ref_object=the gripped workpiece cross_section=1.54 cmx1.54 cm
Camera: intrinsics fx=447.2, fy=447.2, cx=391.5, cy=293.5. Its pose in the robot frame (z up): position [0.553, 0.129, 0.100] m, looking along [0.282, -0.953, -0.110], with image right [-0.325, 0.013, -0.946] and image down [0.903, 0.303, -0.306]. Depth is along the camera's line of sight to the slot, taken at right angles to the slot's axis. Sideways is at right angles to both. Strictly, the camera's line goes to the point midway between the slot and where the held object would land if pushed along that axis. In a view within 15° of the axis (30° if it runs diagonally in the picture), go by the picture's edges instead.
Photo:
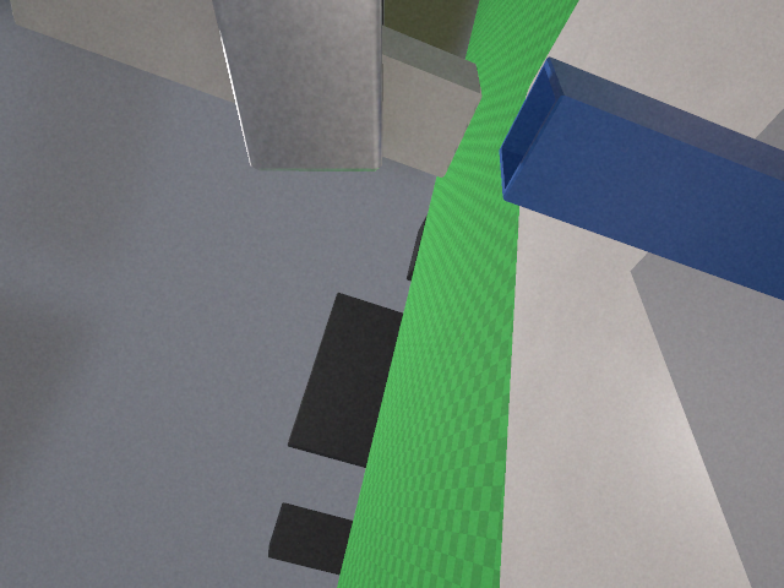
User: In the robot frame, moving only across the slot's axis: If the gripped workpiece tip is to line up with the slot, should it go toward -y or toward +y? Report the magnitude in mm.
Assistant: 1.3 mm +y
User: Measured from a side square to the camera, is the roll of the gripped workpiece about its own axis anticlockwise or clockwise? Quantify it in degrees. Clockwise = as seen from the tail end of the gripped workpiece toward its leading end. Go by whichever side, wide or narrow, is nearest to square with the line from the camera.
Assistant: 19 deg clockwise
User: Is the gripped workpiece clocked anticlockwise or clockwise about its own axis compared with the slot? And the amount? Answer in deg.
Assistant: 1 deg anticlockwise
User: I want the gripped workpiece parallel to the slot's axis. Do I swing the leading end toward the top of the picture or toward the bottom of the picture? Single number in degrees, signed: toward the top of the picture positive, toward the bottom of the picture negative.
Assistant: +1
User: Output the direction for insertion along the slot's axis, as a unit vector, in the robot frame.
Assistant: [0.00, 0.00, -1.00]
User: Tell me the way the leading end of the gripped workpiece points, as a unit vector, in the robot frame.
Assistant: [0.00, -0.06, -1.00]
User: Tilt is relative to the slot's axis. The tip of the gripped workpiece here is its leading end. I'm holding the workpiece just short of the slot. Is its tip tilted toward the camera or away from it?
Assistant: Away from the camera.
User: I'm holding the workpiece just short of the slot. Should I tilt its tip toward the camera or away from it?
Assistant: Toward the camera.
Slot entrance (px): [524, 127]
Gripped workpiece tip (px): [460, 121]
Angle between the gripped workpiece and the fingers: 72 deg
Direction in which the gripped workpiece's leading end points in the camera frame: [0.94, 0.29, 0.17]
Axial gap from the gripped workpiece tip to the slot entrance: 10.9 mm
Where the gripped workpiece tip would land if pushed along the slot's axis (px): [516, 142]
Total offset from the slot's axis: 2.9 mm
